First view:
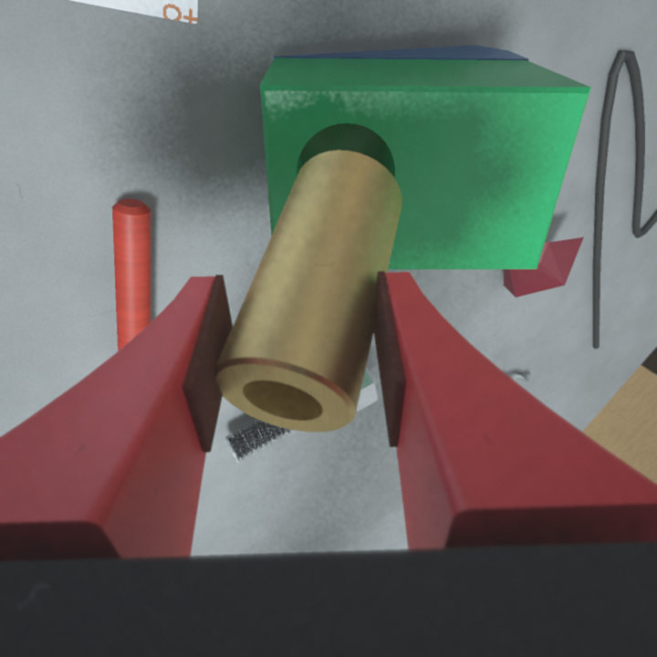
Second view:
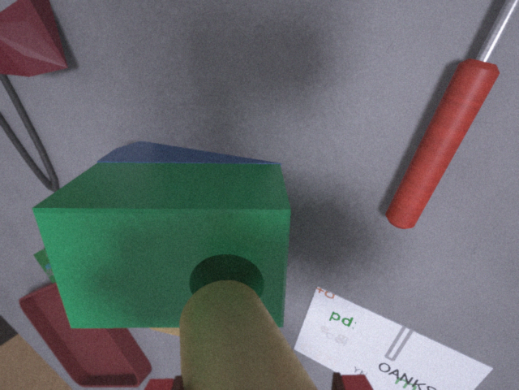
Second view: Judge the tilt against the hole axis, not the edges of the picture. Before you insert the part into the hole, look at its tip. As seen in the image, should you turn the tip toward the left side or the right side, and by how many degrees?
The right side, 12 degrees
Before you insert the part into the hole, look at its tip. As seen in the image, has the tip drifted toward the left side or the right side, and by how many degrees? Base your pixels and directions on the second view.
The left side, 12 degrees
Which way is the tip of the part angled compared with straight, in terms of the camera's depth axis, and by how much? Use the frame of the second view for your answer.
Away from the camera, 20°
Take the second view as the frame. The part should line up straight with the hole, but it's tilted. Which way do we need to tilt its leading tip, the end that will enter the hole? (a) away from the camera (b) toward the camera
b
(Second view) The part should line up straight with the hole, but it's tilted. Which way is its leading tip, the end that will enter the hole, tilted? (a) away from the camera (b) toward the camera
a
